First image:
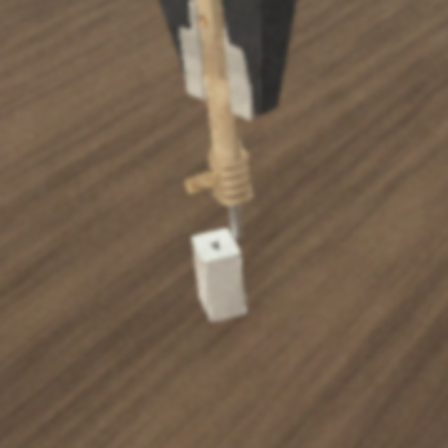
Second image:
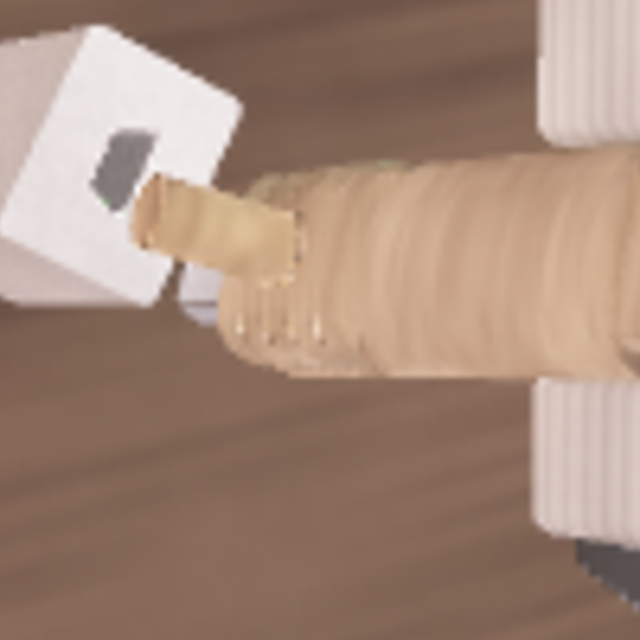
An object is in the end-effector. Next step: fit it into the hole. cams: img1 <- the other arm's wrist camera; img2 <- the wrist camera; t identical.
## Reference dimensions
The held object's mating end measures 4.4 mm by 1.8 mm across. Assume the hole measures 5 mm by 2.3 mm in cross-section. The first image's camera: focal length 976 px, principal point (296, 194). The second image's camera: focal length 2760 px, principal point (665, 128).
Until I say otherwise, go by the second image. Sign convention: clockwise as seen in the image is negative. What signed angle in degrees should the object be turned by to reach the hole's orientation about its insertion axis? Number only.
-11
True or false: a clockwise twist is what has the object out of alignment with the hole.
False
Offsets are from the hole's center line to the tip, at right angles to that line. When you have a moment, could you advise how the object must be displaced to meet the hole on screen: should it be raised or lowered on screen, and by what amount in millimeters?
Raised, 6 mm
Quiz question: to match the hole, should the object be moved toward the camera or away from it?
Toward it
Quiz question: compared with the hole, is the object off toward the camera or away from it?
Away from it
